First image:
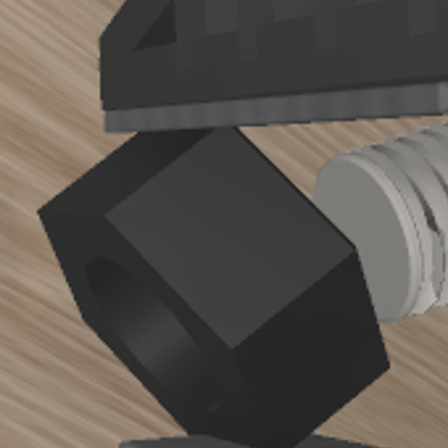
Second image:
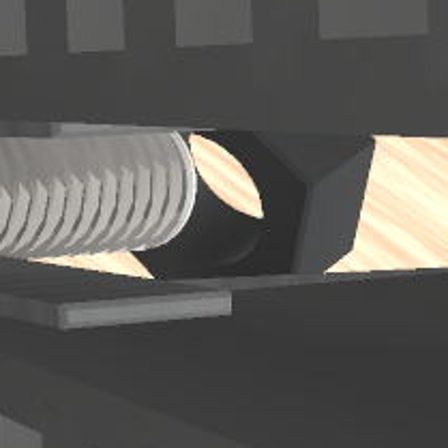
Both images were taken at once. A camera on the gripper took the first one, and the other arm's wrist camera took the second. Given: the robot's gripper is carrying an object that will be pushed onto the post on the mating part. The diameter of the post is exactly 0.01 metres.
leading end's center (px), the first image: [270, 239]
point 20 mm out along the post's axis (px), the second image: [321, 171]
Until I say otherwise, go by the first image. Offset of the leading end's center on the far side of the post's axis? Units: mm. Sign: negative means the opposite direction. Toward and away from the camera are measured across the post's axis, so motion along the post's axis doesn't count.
-0.3
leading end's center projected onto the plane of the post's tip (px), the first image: [352, 213]
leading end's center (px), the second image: [191, 199]
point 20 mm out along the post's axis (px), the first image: [30, 343]
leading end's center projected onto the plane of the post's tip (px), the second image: [142, 201]
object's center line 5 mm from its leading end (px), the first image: [200, 294]
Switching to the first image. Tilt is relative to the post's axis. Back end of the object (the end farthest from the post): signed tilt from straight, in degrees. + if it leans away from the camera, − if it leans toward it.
6°
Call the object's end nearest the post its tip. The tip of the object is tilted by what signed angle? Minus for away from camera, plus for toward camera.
+6°
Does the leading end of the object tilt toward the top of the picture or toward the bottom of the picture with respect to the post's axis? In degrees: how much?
20 deg up
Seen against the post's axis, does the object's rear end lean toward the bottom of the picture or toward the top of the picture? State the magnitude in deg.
20 deg down
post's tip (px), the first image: [359, 240]
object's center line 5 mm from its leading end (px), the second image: [230, 172]
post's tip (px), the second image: [139, 180]
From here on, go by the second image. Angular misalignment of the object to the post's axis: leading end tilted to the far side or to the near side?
near side
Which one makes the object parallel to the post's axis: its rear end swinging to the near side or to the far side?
near side
